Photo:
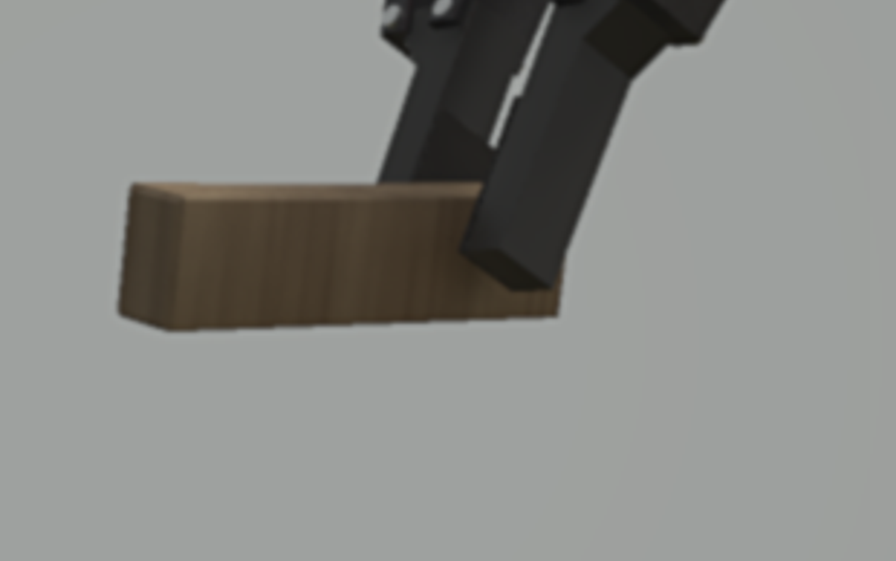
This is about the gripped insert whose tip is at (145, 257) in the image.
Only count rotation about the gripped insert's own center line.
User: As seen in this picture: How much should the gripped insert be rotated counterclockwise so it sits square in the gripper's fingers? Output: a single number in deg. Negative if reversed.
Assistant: 13.9
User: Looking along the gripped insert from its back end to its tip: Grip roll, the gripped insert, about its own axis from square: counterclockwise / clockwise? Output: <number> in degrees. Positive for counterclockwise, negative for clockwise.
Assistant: 13.9
